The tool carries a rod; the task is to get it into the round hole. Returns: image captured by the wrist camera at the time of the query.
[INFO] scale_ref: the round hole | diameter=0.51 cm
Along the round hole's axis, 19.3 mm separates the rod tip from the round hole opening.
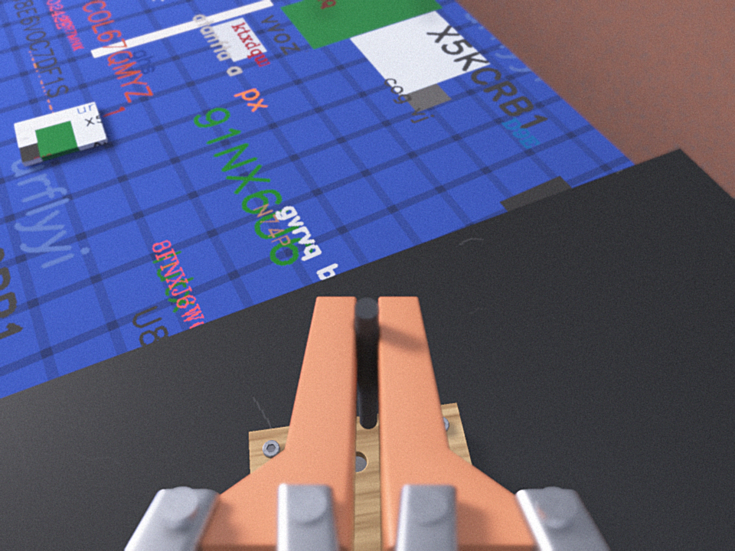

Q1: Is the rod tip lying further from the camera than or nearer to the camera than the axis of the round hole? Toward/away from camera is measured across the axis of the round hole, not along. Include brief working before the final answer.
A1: Tip at (368,420), round hole at (357,461)
Gap along the axis ≈ 19.3 mm
Pushed straight in, it lands at (368,450)
Its miss has a component of 11.4 px further from the camera
Scale that way ≈ 3.97 px/mm
Offset = 11.4 / 3.97 = 2.9 mm
Answer: further

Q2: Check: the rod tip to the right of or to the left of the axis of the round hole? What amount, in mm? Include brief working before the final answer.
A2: Tip at (368,420), round hole at (357,461)
Gap along the axis ≈ 19.3 mm
Pushed straight in, it lands at (368,450)
Its miss has a component of 11.4 px to the right
Scale that way ≈ 4.03 px/mm
Offset = 11.4 / 4.03 = 2.8 mm
Answer: 2.8 mm right
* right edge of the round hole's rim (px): (367,461)
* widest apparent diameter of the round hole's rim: 21 px
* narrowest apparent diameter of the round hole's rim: 20 px
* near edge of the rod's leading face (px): (368,429)
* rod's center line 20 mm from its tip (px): (367,382)
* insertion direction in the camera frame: [0.00, 0.57, 0.82]
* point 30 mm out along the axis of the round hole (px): (355,414)
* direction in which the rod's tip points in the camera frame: [0.01, 0.57, 0.82]
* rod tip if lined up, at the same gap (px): (355,433)
